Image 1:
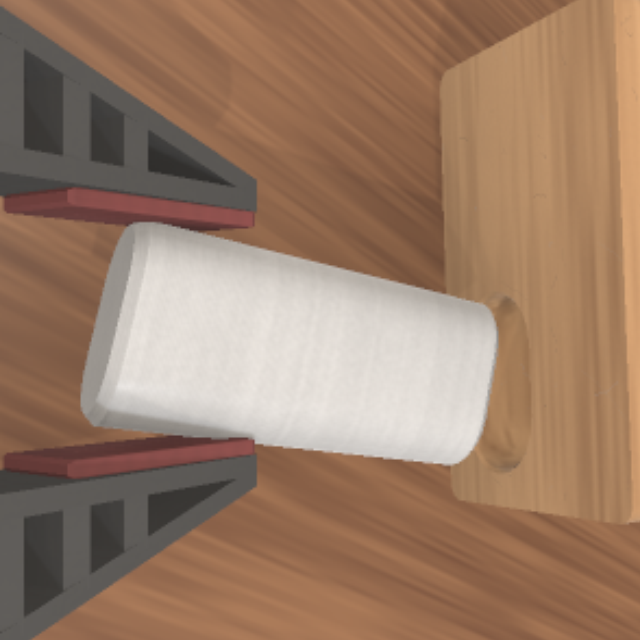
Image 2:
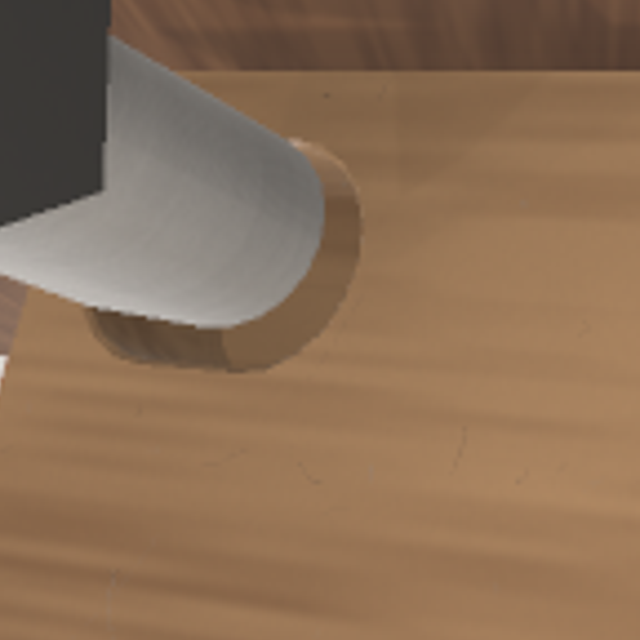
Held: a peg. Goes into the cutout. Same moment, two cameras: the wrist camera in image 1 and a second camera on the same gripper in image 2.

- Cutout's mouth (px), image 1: [496, 382]
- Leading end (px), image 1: [469, 383]
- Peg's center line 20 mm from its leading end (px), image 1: [346, 361]
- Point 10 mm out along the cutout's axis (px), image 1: [439, 385]
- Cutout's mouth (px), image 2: [217, 251]
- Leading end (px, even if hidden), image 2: [184, 222]
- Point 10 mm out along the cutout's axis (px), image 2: [126, 218]
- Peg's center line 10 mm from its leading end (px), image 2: [111, 188]
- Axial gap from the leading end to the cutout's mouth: 4 mm
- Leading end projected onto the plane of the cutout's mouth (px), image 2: [220, 235]
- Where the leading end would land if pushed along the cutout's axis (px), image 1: [492, 382]

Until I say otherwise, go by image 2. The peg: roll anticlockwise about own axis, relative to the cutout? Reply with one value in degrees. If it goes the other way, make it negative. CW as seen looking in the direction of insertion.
-3

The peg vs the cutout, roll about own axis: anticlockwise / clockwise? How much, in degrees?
3° clockwise

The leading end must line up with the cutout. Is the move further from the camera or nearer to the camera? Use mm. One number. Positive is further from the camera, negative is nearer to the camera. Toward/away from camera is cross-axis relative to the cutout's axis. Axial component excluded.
0

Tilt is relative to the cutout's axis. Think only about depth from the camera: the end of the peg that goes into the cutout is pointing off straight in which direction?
Away from the camera
